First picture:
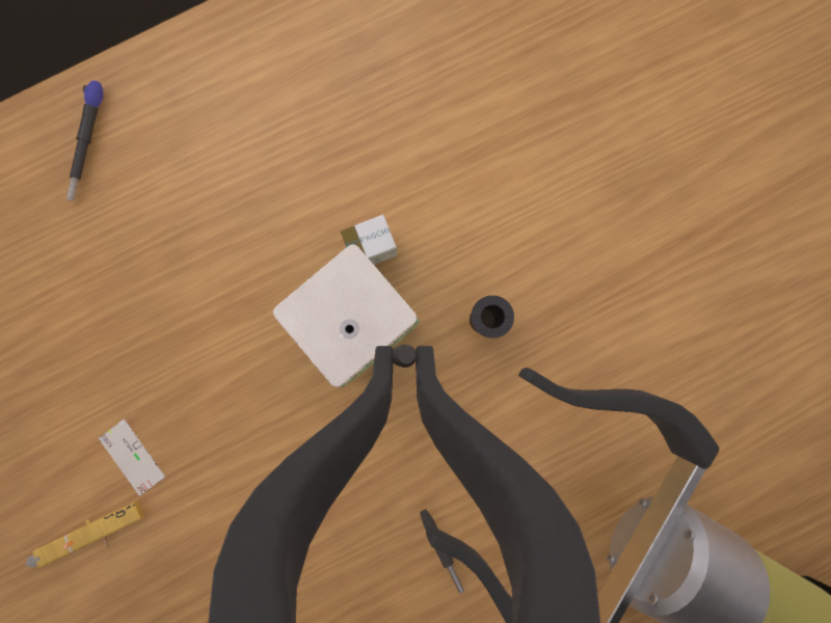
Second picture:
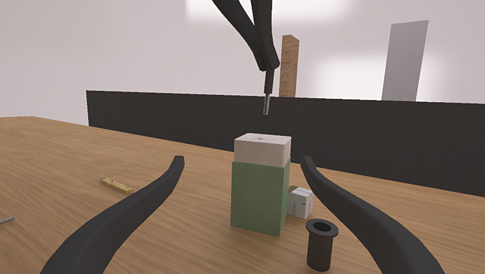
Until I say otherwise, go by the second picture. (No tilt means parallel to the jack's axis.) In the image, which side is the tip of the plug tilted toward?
Left
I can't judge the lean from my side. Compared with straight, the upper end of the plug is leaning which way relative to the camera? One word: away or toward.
toward
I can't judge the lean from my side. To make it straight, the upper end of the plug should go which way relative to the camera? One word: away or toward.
away
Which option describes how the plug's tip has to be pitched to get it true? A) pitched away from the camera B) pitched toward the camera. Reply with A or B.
B
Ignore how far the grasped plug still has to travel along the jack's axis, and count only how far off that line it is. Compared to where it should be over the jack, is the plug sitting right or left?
right
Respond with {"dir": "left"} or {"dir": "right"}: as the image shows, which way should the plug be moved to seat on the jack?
{"dir": "left"}
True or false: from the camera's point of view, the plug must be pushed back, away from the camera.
True
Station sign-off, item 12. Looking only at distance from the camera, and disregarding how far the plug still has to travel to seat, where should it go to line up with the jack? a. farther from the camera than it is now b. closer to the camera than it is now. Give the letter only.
a
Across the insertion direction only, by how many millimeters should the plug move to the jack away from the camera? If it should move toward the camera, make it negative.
+25.2 mm
